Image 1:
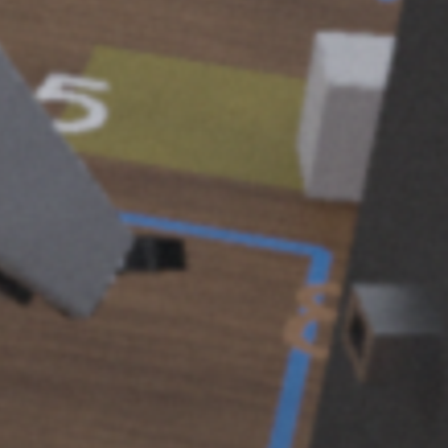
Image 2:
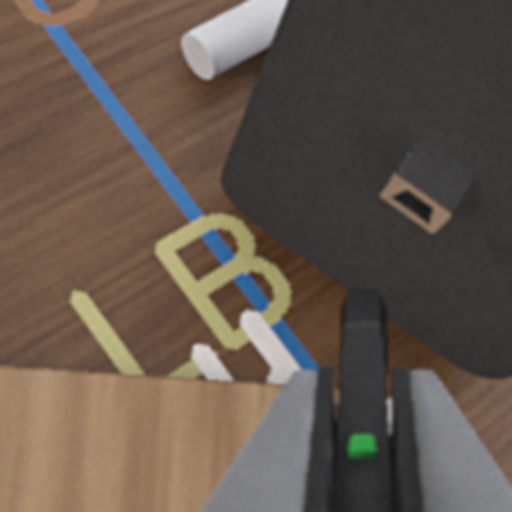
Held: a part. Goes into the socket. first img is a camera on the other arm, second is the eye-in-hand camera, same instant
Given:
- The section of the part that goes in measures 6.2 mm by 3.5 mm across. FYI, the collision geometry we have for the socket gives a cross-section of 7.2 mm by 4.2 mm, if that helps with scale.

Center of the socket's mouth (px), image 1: (357,334)
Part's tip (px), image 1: (173,252)
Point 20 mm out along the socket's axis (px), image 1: (193,335)
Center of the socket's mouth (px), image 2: (415,205)
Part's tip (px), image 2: (363,296)
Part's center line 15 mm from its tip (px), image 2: (363,399)
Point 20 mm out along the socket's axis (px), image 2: (351,302)
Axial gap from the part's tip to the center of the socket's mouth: 0.024 m
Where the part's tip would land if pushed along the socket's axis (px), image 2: (444,172)
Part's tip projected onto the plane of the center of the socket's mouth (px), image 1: (376,252)
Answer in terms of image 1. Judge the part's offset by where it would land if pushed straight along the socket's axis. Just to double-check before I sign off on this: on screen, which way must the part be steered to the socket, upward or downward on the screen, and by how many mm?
Downward, 9 mm
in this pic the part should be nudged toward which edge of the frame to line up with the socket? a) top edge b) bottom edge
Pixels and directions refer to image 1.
b
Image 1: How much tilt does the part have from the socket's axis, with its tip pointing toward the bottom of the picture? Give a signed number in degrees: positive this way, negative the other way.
-2
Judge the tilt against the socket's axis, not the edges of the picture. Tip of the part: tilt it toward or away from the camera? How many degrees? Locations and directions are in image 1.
Toward, 29°
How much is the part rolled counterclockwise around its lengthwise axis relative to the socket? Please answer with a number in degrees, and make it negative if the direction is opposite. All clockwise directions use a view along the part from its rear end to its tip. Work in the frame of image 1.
24
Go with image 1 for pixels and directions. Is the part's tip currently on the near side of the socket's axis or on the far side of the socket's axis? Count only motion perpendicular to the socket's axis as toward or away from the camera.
Near side
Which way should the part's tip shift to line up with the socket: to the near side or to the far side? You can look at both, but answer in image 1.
Far side
